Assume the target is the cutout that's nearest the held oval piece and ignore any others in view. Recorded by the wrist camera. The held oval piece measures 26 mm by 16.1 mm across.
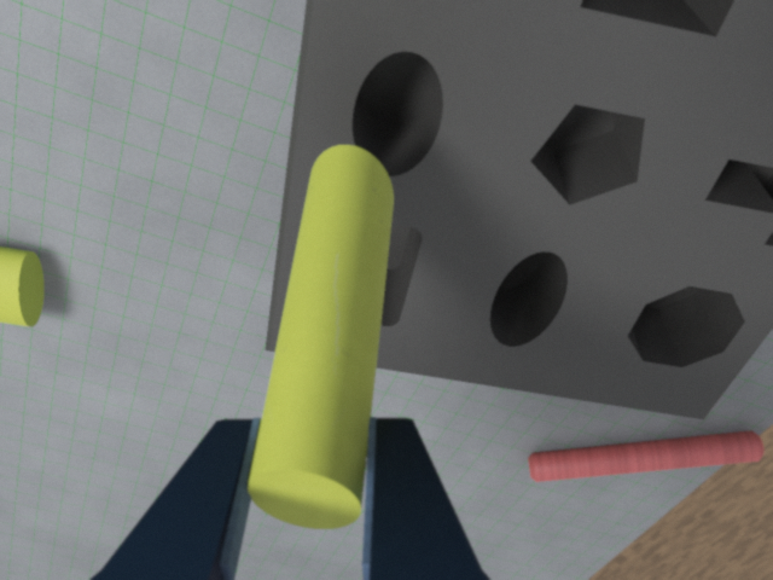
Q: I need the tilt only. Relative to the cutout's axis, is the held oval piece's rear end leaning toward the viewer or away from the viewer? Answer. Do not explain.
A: away
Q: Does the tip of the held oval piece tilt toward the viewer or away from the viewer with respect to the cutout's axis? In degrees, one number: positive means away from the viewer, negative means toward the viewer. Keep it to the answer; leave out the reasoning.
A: -16
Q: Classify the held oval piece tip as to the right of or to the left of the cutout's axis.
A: left
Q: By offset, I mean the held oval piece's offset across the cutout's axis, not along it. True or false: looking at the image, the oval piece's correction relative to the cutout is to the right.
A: True
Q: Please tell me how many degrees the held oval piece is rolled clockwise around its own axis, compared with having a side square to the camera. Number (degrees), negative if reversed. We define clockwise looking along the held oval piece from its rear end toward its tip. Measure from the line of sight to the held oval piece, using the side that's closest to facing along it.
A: -11
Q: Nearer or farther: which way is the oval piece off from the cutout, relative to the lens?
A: Farther
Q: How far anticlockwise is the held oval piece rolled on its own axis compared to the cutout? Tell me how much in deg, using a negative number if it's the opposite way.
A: 13
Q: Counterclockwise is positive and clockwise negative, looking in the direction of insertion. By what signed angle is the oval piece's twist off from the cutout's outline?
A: +13°
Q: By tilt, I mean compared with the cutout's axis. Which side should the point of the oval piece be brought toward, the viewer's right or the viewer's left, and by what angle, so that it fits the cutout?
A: The viewer's left, 2°
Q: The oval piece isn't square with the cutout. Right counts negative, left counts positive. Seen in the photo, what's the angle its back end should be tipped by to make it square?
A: -2°
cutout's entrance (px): (397, 117)
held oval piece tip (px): (352, 194)
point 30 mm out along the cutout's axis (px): (393, 197)
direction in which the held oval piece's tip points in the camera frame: [0.08, -0.82, 0.57]
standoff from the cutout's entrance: 18.4 mm
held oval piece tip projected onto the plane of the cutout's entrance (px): (357, 148)
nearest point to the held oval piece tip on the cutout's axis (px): (395, 163)
